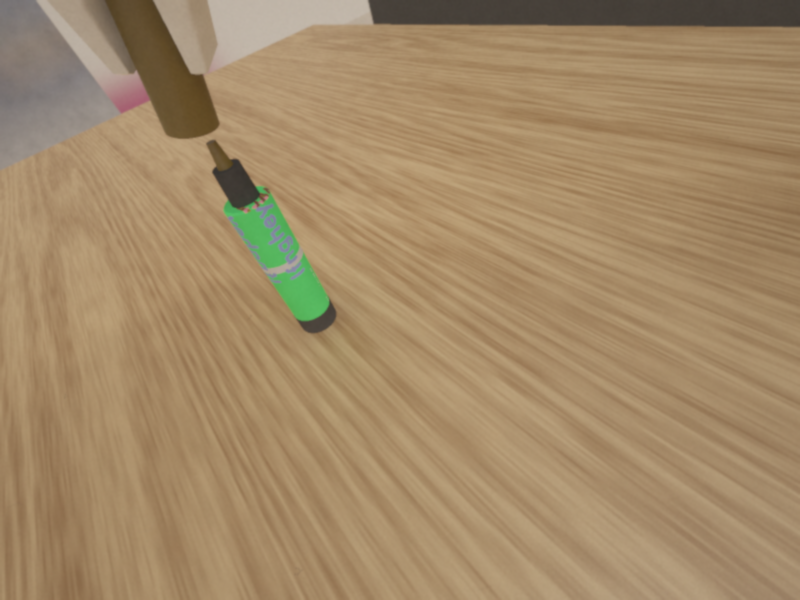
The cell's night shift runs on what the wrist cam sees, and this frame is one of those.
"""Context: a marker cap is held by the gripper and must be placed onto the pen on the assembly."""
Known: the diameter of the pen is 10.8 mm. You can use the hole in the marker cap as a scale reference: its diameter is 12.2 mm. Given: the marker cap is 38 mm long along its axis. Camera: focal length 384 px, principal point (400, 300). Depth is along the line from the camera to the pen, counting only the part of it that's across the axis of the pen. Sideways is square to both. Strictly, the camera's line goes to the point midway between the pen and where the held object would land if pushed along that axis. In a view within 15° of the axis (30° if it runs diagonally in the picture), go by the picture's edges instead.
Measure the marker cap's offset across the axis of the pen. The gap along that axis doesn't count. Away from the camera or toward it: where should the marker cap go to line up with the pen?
Away from it
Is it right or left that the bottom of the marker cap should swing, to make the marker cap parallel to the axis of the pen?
right
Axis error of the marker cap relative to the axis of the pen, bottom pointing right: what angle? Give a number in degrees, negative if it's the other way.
-11
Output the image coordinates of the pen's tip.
(210, 141)
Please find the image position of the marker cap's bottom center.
(193, 128)
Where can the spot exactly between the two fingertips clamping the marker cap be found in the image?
(168, 61)
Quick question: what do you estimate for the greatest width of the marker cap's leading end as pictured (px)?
56 px
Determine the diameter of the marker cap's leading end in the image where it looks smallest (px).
20 px
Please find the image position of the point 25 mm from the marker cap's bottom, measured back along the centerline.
(153, 28)
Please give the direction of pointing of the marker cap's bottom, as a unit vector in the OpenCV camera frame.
[0.01, 0.68, 0.73]
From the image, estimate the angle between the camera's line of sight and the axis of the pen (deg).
74°
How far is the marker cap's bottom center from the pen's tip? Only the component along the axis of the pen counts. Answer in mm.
6 mm
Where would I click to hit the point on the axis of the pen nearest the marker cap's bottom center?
(199, 123)
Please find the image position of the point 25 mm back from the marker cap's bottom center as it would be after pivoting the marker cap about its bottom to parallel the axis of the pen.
(132, 31)
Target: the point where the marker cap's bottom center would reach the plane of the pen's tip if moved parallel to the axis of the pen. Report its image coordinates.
(204, 146)
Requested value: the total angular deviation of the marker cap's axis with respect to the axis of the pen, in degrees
13°
